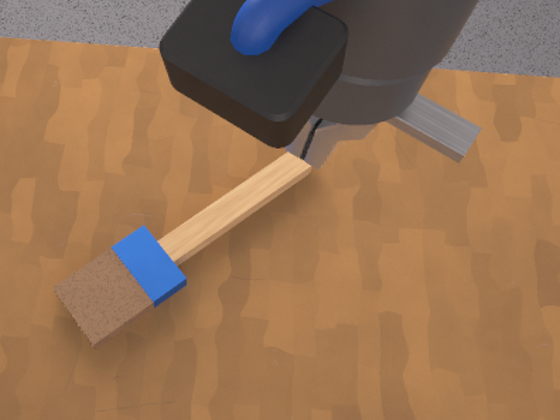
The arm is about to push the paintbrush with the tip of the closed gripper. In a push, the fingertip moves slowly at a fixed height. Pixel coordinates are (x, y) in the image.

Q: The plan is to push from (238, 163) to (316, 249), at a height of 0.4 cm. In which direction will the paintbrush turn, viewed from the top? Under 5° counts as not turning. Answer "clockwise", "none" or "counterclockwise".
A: clockwise
